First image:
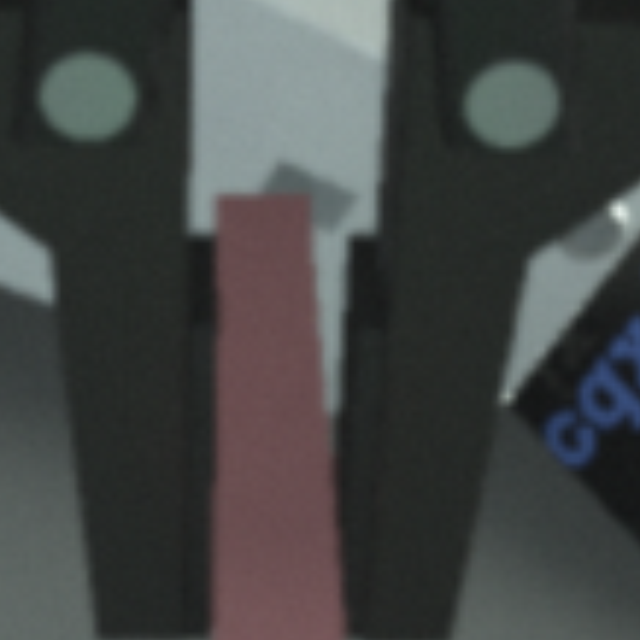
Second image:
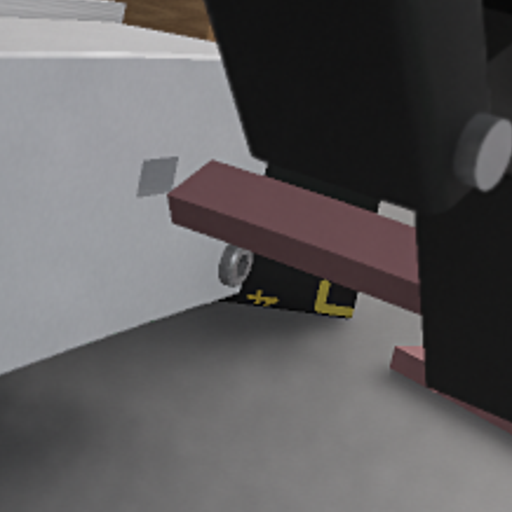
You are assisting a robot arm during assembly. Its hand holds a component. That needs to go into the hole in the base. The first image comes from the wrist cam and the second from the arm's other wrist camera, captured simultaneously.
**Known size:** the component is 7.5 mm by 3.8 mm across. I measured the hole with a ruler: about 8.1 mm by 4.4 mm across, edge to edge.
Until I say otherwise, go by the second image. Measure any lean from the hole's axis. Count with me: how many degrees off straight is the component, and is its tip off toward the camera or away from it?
9 degrees, away from the camera.

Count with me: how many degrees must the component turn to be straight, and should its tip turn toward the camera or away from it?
9 degrees, toward the camera.
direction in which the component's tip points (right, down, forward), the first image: [0.01, -0.58, 0.81]
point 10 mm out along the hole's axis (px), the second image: (234, 196)
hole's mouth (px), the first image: (306, 197)
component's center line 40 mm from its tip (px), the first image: (273, 530)
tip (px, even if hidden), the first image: (261, 212)
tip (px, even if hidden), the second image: (188, 189)
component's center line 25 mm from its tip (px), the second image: (384, 258)
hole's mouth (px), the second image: (157, 176)

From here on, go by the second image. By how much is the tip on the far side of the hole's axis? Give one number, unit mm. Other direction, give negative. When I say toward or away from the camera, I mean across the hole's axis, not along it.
-7

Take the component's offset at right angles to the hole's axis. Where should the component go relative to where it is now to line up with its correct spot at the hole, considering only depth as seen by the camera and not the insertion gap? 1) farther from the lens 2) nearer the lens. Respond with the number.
1
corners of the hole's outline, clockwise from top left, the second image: (143, 160), (178, 156), (171, 192), (136, 198)

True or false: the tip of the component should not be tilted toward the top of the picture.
True

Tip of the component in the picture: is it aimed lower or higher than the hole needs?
higher

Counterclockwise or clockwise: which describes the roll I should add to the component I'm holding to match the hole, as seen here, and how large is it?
Clockwise, 30°.

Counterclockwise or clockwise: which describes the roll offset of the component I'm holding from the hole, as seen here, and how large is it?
Counterclockwise, 30°.
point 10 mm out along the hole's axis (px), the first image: (330, 265)
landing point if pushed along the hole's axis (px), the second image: (129, 174)
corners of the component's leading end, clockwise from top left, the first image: (221, 196), (302, 197), (301, 228), (220, 226)
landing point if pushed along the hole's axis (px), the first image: (245, 161)

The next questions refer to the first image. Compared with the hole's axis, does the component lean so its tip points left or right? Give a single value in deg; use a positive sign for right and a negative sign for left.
7

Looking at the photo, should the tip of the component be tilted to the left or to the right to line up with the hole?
To the left.

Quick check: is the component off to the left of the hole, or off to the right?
It's off to the left.

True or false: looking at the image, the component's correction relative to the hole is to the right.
True
